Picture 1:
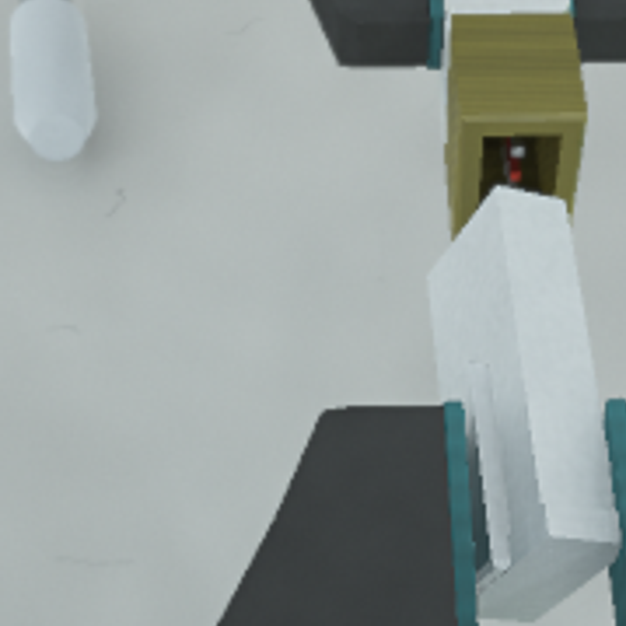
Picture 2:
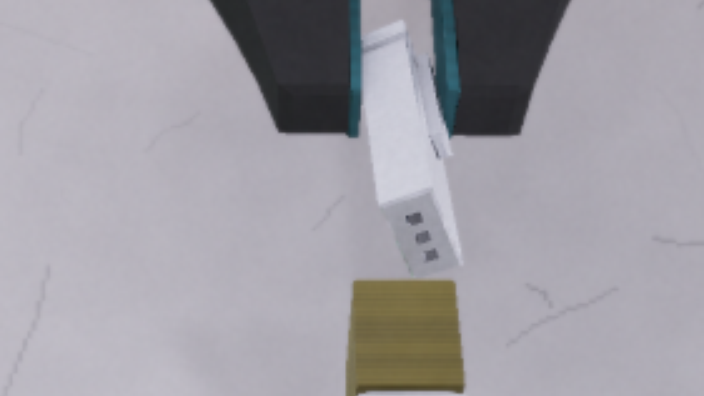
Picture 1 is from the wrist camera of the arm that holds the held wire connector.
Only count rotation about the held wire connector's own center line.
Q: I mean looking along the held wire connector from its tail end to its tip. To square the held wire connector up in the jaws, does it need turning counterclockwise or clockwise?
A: counterclockwise

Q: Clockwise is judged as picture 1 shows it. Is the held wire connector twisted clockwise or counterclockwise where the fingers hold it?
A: clockwise

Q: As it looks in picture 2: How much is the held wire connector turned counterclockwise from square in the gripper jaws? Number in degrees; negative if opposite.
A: +23.1

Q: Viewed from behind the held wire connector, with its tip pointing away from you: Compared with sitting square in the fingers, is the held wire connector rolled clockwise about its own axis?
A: yes

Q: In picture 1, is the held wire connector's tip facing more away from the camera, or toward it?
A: away
